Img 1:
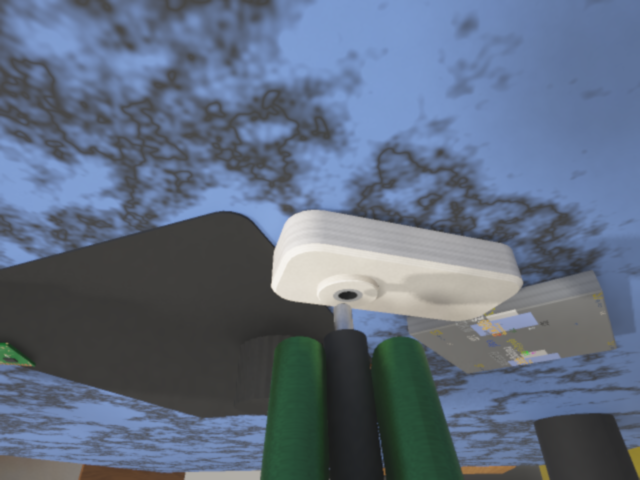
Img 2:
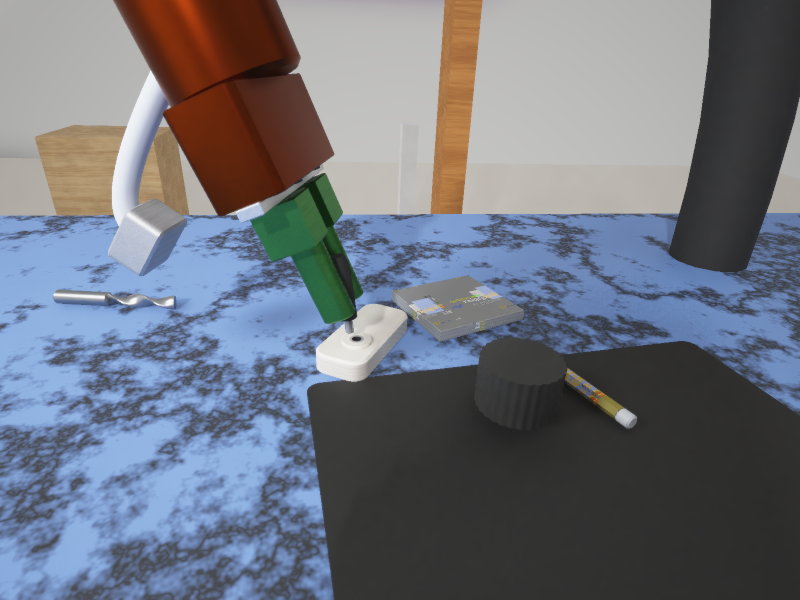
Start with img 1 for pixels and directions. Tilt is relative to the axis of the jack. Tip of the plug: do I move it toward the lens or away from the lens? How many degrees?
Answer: Toward the lens, 8°
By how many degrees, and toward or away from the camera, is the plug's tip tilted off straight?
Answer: 8 degrees, away from the camera.
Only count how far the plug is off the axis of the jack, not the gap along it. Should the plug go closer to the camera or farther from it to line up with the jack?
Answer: Farther
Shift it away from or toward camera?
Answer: Away
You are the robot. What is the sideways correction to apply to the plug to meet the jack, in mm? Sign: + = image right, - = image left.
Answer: +1.9 mm
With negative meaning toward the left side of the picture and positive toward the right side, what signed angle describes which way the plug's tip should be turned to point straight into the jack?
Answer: +2°
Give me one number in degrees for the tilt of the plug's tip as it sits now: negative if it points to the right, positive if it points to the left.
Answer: +2°
